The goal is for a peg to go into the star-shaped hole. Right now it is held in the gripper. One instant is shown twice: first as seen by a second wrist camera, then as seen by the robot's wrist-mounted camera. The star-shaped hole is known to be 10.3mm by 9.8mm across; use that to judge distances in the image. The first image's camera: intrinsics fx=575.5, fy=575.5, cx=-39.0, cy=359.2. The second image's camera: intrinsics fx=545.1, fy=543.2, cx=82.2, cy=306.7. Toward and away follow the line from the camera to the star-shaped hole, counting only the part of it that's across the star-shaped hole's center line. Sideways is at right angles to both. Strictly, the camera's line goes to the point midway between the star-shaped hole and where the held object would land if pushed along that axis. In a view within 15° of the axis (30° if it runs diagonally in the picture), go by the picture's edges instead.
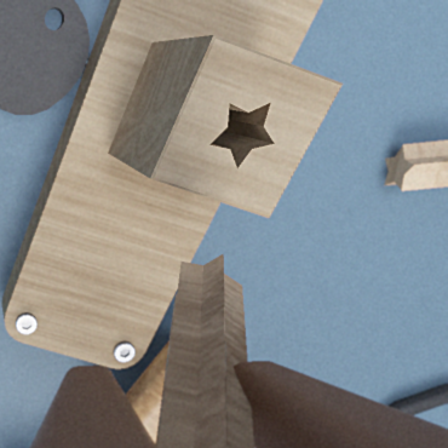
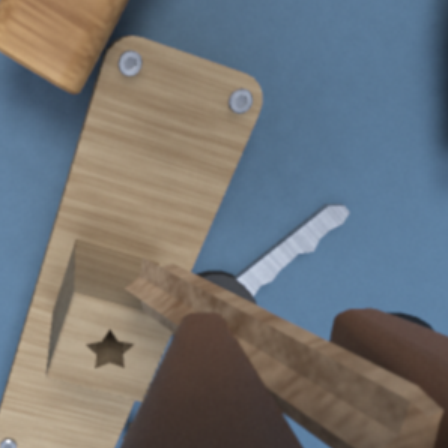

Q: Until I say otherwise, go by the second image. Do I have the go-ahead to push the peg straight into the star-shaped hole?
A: No. Tilt the peg's rear end 21 degrees left and 3 degrees away from the camera, pivoting on its leading end. Turn it 19 degrees clockwise, as seen from its rear end. Shift the peg 0.0098 m left and 0.0193 m away from the camera. Then push it straight in.
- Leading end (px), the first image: (206,281)
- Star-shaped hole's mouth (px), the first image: (244,133)
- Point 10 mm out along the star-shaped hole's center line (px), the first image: (275,140)
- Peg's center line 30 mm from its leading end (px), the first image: (201,390)
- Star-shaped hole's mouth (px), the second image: (109,351)
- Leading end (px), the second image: (151,283)
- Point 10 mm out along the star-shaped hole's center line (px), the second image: (112,378)
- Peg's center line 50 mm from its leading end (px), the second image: (399,435)
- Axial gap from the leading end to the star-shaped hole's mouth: 0.0113 m
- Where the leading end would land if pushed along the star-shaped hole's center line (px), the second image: (145,259)
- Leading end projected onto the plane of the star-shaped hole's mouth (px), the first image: (181,260)
